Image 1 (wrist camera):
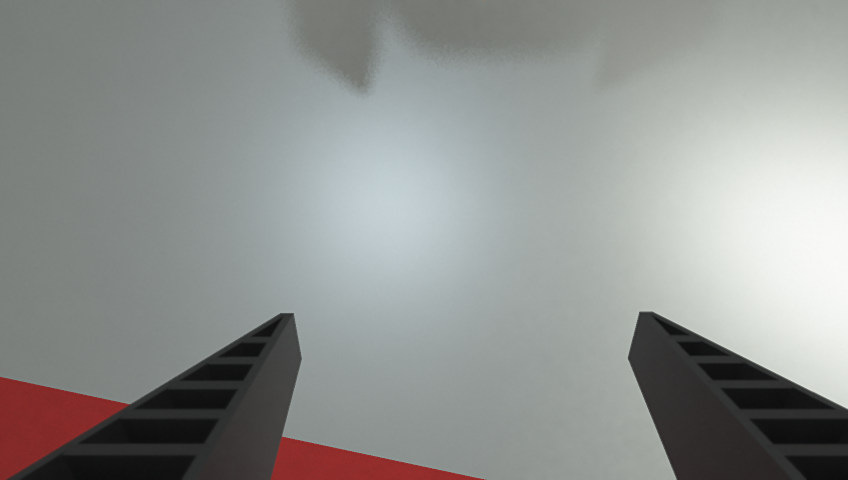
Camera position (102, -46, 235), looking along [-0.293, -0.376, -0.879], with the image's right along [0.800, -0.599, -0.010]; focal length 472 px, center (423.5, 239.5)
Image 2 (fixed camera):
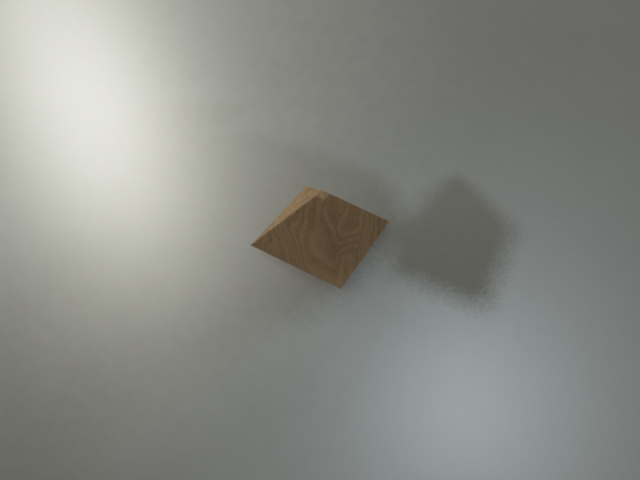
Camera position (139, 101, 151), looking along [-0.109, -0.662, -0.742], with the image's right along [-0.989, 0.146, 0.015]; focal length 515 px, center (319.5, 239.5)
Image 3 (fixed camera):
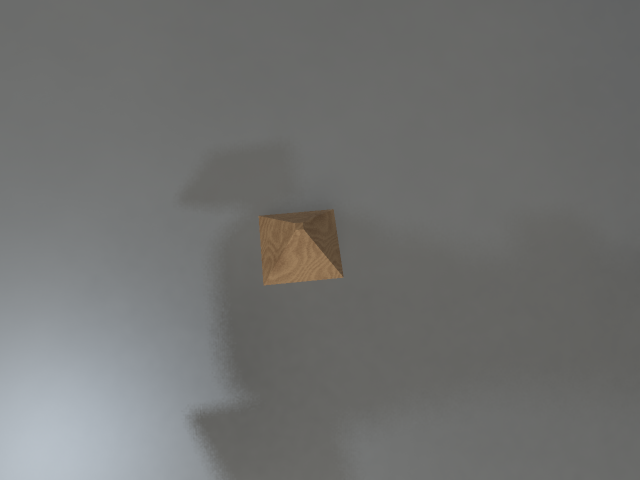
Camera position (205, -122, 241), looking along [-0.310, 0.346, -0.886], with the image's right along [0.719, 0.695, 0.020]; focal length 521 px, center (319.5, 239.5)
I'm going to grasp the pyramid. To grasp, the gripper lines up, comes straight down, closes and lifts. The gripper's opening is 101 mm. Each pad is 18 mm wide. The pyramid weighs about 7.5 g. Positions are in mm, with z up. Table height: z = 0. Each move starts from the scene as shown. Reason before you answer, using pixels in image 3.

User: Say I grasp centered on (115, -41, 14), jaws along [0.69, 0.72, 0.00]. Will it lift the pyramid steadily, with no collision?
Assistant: Open fingertips: (190, 239) and (395, 234)
Their height above the table: 14 mm
Way in: clear.
The fingers overlap it by 7 mm from their tips.
They meet a corner or a slope.
That's too steep for friction to hold.
Answer: No.

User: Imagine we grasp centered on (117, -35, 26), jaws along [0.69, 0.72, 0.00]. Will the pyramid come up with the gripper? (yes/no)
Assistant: Open fingertips: (197, 223) and (409, 218)
Their height above the table: 26 mm
Way in: clear.
Between the pads: nothing. They close 5 mm short of it.
Answer: no
